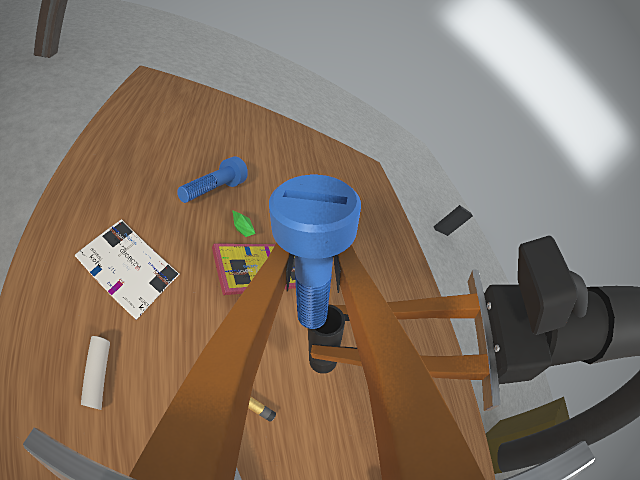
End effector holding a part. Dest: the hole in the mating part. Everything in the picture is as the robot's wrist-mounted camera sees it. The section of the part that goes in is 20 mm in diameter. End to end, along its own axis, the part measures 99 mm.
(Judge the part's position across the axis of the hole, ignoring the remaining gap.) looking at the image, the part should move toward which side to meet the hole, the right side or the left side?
the right side
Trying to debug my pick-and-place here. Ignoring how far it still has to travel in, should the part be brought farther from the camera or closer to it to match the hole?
Closer
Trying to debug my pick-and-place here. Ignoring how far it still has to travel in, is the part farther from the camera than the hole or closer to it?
Farther
